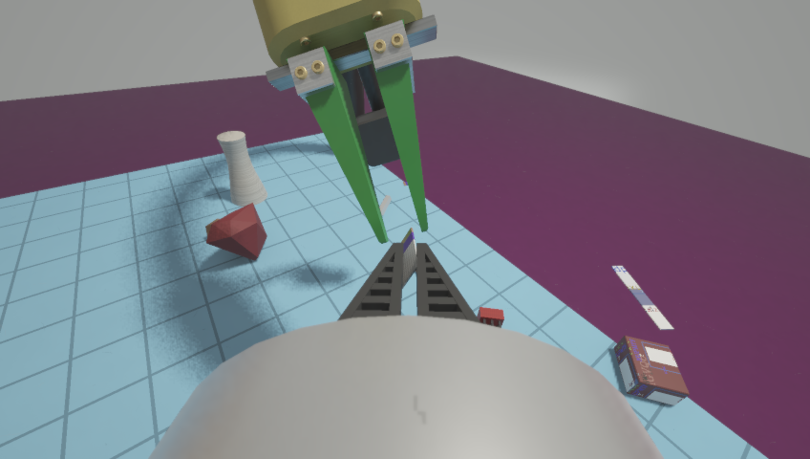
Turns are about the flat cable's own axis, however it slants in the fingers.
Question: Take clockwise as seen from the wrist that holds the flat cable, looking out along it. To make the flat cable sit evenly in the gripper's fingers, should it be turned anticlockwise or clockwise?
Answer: Anticlockwise
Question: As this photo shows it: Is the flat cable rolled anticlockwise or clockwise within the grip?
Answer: Clockwise
